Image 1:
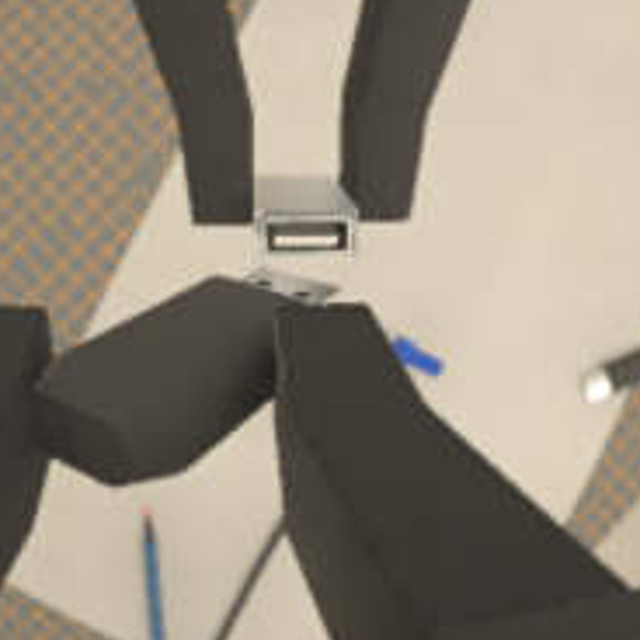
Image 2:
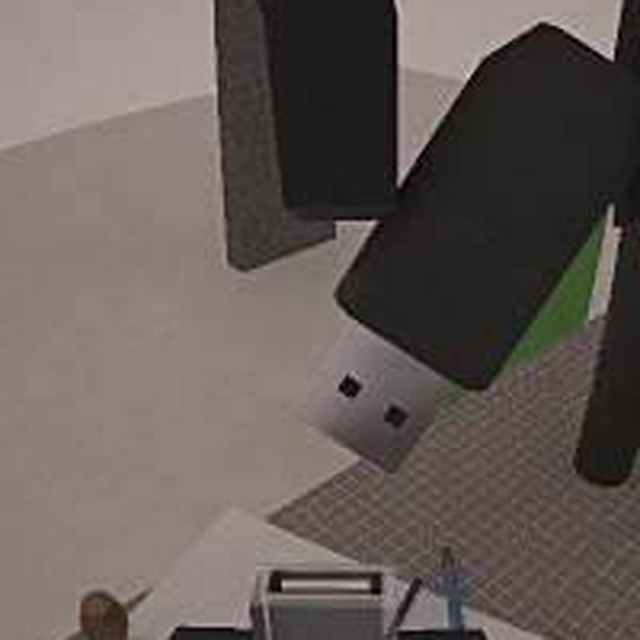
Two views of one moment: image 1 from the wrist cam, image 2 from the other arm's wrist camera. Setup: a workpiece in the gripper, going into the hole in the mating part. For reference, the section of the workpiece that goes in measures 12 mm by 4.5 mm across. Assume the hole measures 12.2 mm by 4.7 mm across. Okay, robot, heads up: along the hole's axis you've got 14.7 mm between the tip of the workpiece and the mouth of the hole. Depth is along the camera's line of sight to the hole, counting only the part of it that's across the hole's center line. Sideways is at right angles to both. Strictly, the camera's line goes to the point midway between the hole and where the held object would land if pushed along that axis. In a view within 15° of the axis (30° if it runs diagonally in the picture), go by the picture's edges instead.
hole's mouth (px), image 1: (307, 236)
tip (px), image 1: (300, 291)
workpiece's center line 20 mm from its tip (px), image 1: (223, 344)
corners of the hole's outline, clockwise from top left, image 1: (266, 222), (347, 220), (346, 250), (266, 252)
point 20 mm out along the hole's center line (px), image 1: (324, 275)
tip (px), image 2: (346, 441)
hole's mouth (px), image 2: (325, 582)
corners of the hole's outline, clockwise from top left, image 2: (271, 570), (382, 571), (382, 595), (265, 594)
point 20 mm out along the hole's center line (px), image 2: (317, 406)
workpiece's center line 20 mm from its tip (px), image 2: (452, 276)
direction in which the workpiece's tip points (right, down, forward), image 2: [-0.52, 0.79, 0.31]
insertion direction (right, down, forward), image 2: [0.00, 0.92, 0.39]
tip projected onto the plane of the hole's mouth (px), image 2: (349, 564)
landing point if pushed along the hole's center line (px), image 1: (290, 261)
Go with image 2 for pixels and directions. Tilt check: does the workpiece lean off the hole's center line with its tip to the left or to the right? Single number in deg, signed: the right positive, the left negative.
-32
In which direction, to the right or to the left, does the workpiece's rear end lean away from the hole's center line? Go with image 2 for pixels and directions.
right
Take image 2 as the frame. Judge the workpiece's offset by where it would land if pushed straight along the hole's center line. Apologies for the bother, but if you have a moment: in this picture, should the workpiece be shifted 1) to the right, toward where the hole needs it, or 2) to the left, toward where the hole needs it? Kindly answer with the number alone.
2
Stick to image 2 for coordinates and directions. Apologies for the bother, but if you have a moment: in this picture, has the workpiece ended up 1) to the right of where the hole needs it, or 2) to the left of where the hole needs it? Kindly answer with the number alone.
1
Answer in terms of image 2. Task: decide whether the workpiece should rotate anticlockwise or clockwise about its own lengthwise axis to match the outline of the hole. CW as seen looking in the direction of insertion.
anticlockwise
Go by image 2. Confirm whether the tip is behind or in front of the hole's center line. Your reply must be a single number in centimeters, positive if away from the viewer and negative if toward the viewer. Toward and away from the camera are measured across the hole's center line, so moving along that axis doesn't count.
0.36
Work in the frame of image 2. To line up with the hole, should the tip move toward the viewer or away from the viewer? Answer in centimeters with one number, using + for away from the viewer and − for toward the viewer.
-0.36
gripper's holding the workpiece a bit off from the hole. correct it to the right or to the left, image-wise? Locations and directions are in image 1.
to the right
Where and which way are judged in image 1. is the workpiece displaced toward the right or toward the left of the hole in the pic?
toward the left
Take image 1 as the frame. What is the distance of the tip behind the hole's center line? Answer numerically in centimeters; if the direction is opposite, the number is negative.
0.27
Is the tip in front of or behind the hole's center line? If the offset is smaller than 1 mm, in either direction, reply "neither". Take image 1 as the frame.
behind
